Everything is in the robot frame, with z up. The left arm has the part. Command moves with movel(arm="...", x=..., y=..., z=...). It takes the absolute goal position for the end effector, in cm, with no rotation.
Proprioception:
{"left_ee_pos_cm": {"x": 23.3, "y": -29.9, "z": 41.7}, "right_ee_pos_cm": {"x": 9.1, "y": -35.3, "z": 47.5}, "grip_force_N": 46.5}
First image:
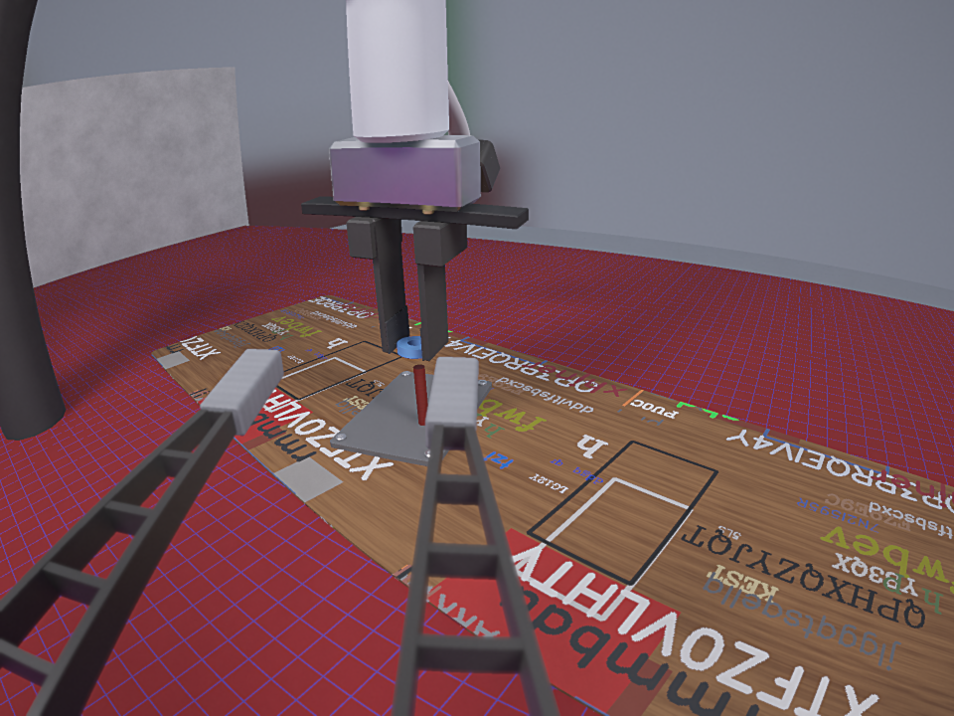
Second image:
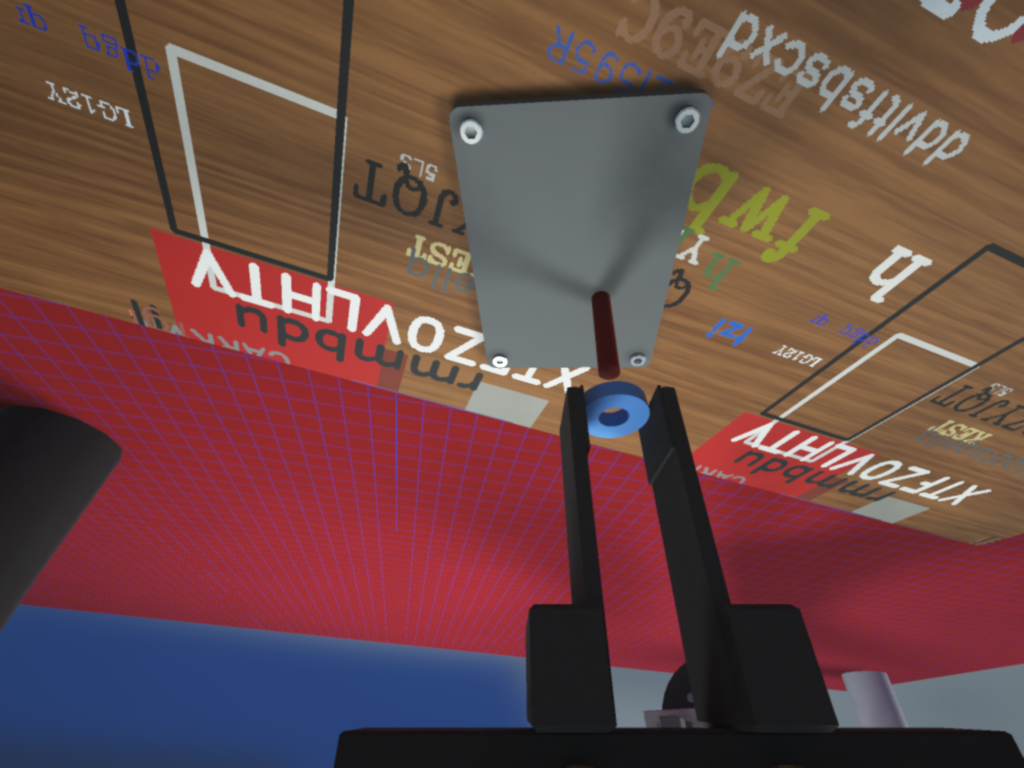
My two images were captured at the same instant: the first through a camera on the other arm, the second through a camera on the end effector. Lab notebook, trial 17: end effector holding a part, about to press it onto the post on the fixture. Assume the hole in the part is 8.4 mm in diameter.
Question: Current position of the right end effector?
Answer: {"x": 9.1, "y": -35.3, "z": 47.5}
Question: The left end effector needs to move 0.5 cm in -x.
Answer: movel(arm="left", x=22.8, y=-29.9, z=41.7)
